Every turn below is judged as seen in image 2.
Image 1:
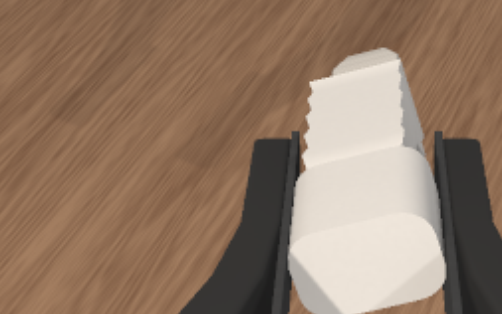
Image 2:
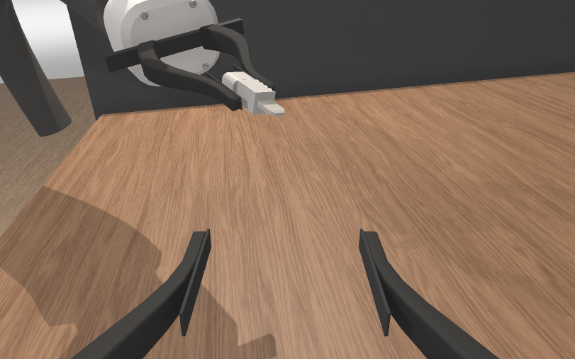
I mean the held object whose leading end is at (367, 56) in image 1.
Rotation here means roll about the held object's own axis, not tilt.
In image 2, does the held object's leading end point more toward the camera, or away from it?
toward

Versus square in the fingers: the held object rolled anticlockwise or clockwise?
clockwise
